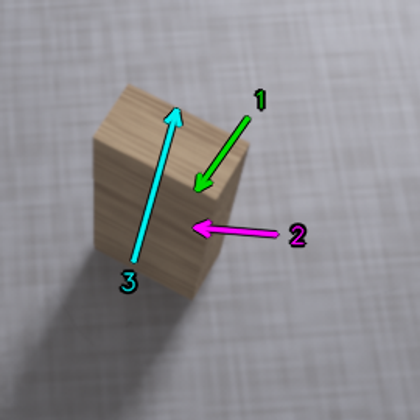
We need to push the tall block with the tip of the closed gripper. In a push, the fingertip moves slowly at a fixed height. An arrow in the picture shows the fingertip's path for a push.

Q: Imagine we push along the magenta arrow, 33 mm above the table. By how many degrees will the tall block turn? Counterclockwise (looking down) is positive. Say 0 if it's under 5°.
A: 0

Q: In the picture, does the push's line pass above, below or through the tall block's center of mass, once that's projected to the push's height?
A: Through it

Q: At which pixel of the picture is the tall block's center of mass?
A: (163, 201)

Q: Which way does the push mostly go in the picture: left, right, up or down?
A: left

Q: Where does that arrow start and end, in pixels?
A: From (275, 234) to (196, 227)
